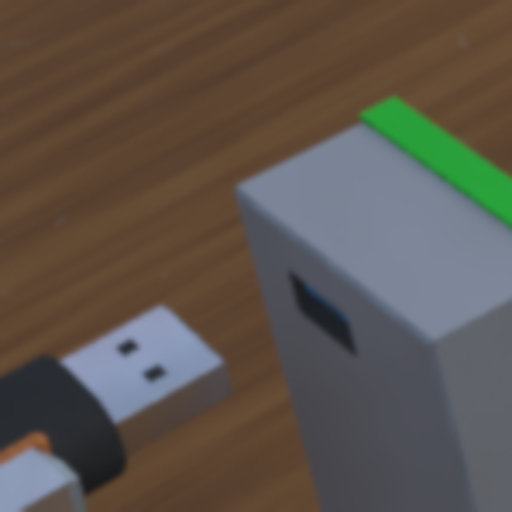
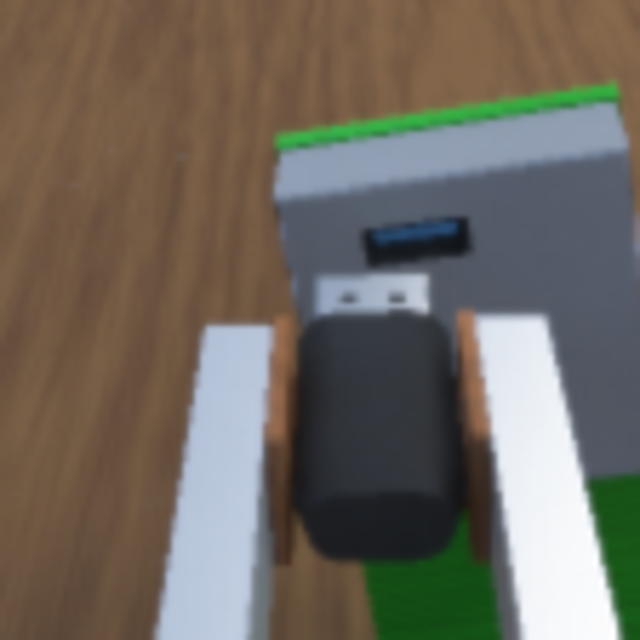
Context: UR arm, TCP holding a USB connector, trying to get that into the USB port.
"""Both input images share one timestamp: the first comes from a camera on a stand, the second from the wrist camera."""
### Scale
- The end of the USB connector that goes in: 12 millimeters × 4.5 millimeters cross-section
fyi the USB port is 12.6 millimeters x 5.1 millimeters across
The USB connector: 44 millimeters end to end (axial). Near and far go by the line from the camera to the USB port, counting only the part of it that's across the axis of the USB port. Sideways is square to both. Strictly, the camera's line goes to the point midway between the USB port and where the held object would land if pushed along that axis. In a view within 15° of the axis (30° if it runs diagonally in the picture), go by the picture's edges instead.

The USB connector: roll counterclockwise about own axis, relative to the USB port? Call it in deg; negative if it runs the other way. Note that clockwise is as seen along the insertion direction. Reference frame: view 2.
-8
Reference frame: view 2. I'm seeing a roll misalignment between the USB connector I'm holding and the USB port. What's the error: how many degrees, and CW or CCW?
8° CW
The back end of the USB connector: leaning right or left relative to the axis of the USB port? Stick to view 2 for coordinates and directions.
Right
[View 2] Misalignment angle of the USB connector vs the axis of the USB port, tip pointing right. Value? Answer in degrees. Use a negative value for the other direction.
-2
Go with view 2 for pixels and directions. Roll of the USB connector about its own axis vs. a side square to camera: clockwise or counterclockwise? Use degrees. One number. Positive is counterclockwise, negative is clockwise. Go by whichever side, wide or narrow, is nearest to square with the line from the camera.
0
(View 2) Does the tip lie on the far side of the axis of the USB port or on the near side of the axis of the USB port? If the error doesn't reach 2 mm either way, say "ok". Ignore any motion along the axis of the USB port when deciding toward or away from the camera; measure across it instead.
ok
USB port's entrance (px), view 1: (322, 313)
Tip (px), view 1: (197, 348)
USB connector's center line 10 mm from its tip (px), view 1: (105, 401)
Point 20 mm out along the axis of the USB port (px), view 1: (135, 412)
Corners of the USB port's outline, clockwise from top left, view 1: (287, 268), (347, 315), (358, 359), (298, 311)
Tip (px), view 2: (372, 292)
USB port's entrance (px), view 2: (417, 242)
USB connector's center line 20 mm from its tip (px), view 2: (375, 385)
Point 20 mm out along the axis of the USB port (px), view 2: (417, 323)
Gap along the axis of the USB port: 11.0 mm
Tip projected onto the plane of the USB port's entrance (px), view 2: (374, 249)
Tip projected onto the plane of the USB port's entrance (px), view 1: (299, 295)
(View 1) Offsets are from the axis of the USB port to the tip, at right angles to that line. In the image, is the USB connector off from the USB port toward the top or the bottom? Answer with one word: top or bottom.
top
